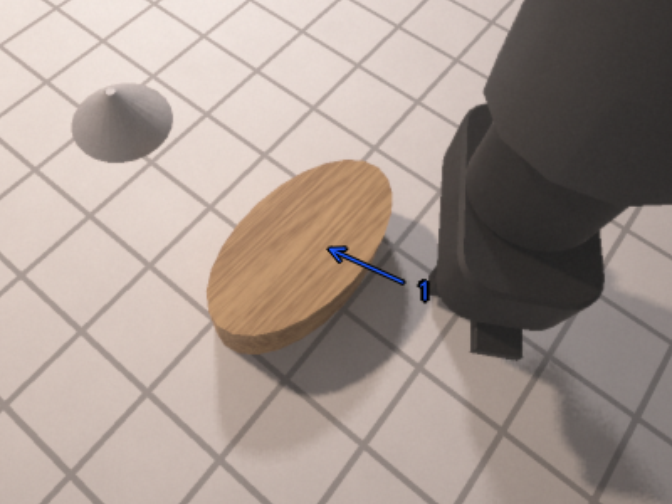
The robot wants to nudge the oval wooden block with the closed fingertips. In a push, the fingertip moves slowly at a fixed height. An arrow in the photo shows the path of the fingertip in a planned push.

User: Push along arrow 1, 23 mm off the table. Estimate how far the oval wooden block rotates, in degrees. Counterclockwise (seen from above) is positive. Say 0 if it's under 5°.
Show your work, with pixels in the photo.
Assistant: The push goes from [402, 282] to [330, 249].
In the photo, it goes mostly left.
The center of mass is at [302, 255].
The push's line passes above the center of mass.
Pushing left, above the center of mass, turns it counterclockwise.
Answer: 16
